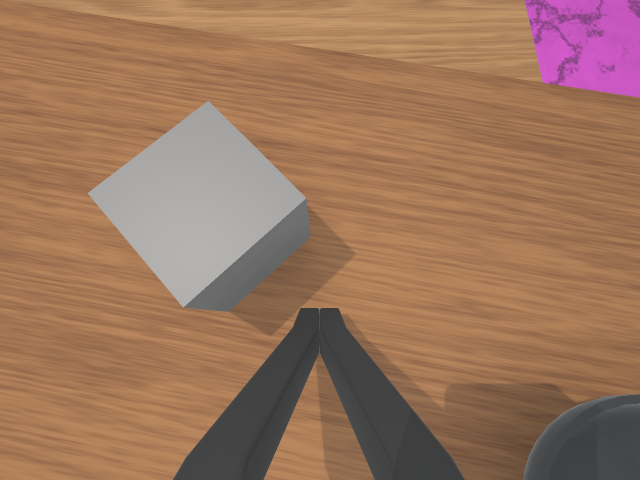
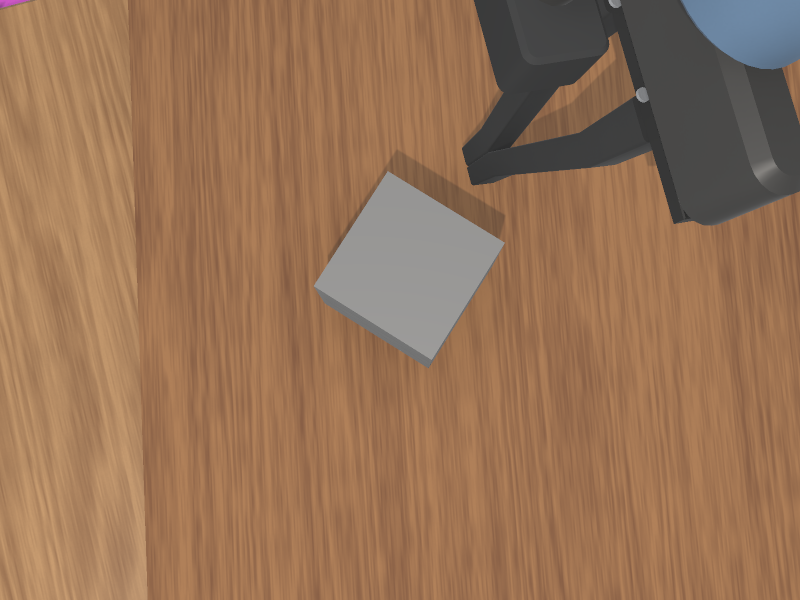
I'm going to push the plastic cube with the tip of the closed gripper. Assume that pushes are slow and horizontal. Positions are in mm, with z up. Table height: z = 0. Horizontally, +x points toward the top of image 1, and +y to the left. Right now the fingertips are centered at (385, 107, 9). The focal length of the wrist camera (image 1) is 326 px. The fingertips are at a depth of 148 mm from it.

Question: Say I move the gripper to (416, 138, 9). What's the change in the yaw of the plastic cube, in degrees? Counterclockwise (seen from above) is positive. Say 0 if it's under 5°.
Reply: 0

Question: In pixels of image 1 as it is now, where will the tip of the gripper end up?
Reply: (255, 255)
